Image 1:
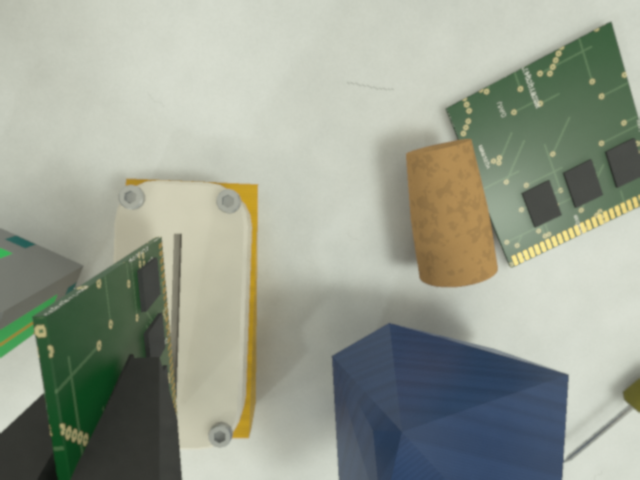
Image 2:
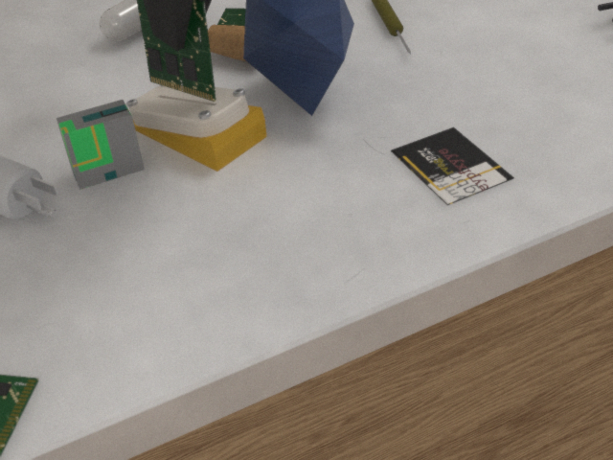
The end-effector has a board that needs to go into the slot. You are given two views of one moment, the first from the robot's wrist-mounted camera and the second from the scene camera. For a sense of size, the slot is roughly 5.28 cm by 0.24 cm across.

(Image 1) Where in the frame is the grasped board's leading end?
(167, 329)
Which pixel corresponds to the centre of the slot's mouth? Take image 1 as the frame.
(174, 324)
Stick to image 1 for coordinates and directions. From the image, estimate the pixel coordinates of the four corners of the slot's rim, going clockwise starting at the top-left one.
(173, 233), (182, 233), (176, 414), (167, 414)
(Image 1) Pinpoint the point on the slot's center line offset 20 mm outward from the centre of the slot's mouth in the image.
(149, 342)
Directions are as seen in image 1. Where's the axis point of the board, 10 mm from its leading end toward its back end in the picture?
(158, 345)
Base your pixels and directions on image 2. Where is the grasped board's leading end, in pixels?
(182, 91)
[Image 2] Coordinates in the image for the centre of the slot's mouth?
(185, 100)
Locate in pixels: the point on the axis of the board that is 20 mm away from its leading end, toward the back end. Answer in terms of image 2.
(177, 59)
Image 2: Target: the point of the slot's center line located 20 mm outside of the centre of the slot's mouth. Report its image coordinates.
(174, 68)
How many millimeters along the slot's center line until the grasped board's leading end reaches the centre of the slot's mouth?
5.9 mm
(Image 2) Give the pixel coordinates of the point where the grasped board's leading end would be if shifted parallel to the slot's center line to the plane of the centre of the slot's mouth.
(185, 100)
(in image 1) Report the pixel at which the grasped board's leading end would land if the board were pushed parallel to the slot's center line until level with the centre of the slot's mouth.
(173, 325)
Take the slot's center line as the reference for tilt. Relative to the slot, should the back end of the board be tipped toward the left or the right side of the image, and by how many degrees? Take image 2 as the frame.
Toward the left side, 10 degrees
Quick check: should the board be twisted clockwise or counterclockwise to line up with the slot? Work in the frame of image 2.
clockwise
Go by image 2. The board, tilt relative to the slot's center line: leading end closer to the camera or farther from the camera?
Farther
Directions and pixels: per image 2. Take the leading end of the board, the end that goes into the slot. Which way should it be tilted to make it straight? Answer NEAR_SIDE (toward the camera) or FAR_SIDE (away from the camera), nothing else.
NEAR_SIDE
